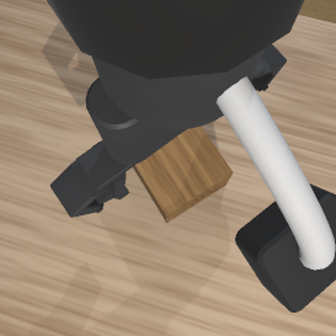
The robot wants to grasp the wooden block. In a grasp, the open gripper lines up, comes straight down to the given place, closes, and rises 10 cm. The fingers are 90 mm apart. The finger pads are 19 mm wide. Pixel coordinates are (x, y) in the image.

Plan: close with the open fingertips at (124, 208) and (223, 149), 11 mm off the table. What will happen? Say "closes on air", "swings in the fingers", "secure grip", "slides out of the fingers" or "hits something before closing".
secure grip
